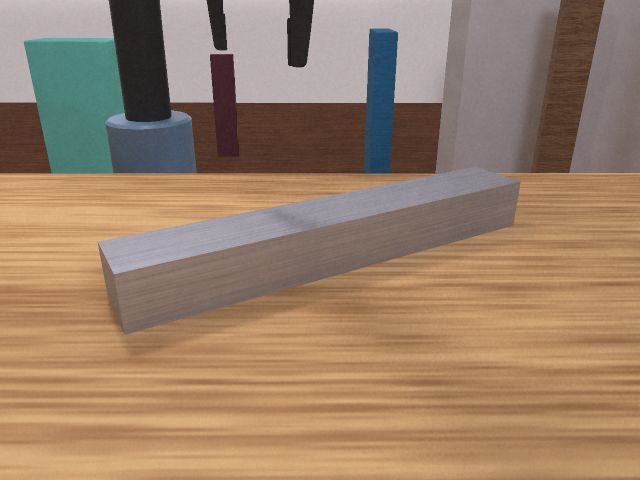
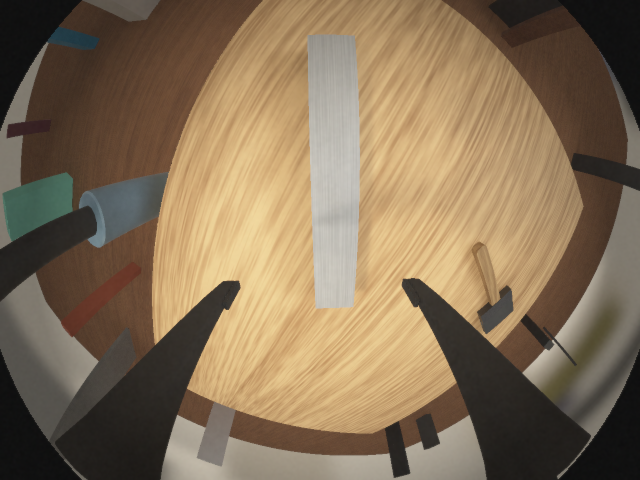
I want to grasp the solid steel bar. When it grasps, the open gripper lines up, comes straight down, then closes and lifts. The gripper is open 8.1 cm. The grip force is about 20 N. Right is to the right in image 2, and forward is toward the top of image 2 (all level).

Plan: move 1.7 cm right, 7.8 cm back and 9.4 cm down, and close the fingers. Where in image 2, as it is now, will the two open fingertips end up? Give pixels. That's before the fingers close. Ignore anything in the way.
(297, 297) and (373, 295)

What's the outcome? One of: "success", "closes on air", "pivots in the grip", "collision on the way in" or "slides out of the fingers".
pivots in the grip
